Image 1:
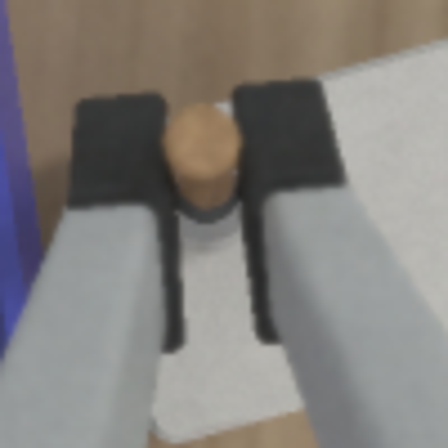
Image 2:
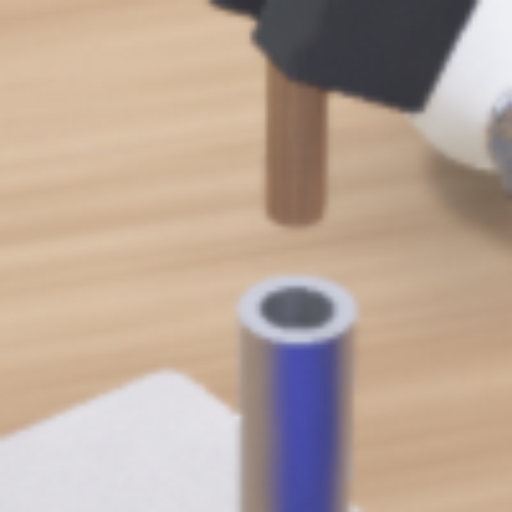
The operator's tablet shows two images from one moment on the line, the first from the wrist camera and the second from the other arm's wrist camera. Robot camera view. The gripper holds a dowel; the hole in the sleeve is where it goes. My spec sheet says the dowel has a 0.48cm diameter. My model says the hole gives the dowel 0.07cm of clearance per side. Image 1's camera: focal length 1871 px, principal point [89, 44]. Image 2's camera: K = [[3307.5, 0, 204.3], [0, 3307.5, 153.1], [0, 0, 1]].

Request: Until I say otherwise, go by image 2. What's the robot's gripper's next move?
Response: It's lined up and straight, so slide it straight in.
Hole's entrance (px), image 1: [205, 189]
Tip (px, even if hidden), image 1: [206, 179]
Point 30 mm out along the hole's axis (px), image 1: [203, 164]
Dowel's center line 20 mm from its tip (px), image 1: [204, 162]
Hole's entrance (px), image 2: [297, 308]
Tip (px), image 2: [295, 215]
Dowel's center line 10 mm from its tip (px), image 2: [297, 104]
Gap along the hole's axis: 8.7 mm
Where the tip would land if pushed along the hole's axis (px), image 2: [293, 308]
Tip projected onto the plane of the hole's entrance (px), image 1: [206, 186]
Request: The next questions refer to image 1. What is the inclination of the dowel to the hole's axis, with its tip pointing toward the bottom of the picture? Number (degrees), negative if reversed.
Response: 0
